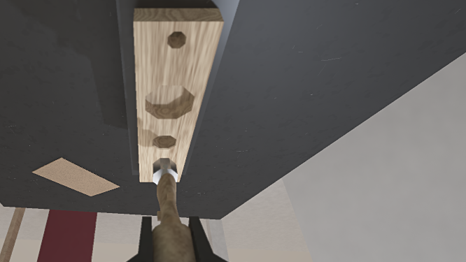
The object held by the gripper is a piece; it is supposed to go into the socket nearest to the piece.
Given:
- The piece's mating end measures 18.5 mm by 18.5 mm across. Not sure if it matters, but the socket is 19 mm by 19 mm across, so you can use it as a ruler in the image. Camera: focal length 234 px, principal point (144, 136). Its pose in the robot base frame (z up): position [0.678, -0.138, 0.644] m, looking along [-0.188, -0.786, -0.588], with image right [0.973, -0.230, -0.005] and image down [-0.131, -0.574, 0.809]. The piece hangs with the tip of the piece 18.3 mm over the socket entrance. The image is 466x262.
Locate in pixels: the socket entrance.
(164, 142)
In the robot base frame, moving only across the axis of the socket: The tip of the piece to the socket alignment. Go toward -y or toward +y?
+y
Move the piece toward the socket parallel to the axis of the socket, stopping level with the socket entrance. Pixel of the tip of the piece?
(162, 146)
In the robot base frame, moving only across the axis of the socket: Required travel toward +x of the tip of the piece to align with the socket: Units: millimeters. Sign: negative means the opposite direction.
2.1
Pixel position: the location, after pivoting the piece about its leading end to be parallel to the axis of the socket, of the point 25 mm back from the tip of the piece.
(165, 194)
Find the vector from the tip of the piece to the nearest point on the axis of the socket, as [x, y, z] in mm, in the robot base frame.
[2.1, 5.5, 0.0]
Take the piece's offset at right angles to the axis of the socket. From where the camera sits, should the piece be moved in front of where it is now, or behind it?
in front
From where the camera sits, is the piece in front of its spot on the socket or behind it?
behind
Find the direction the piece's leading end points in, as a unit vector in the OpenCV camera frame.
[0.00, -0.57, 0.82]
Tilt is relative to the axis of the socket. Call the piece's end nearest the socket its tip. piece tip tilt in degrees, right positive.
-2
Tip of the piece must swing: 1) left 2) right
2
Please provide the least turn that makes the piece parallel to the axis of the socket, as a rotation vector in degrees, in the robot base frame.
[18, -5, 0]
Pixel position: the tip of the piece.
(163, 165)
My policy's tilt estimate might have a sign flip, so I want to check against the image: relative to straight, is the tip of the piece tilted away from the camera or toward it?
The tip is tilted away from the camera.
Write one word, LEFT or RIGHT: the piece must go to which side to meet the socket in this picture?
RIGHT
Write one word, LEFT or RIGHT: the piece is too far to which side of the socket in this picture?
LEFT
